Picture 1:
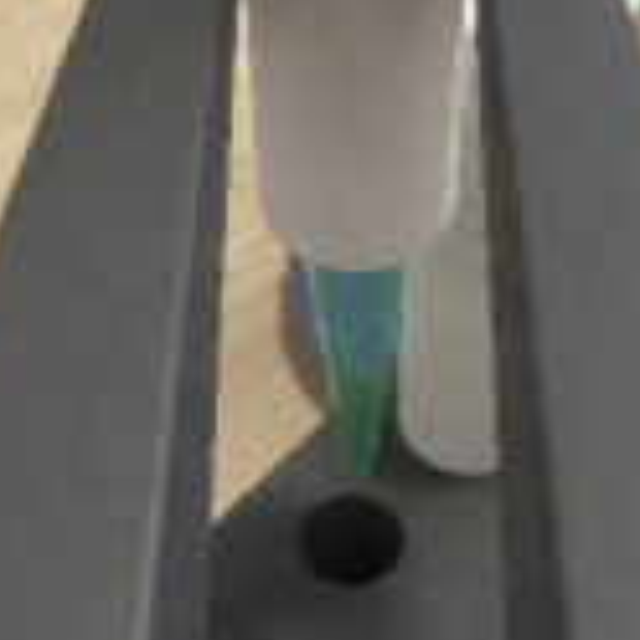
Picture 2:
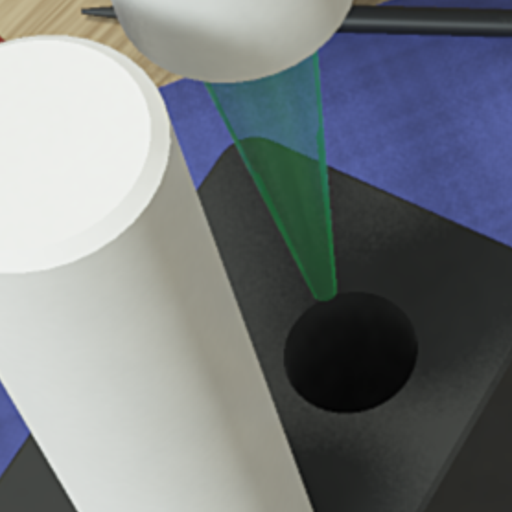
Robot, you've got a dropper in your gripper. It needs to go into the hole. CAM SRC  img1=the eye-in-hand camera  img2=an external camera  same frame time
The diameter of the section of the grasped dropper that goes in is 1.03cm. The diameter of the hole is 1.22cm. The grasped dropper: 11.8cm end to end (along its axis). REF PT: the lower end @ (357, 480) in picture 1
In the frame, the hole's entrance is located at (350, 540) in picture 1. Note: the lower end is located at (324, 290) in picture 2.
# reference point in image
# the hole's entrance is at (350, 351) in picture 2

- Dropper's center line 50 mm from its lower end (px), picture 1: (356, 172)
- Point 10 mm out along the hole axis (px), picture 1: (350, 494)
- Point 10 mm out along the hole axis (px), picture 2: (336, 302)
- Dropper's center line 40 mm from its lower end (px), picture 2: (252, 36)
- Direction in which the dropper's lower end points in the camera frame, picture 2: [0.01, 0.53, 0.85]
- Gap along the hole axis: 13 mm
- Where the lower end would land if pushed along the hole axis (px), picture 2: (342, 353)
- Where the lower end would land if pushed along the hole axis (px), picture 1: (357, 539)
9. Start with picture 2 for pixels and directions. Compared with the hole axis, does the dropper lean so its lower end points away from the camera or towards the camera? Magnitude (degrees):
0°
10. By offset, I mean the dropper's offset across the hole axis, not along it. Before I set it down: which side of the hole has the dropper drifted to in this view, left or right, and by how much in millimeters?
Left, 1 millimeter
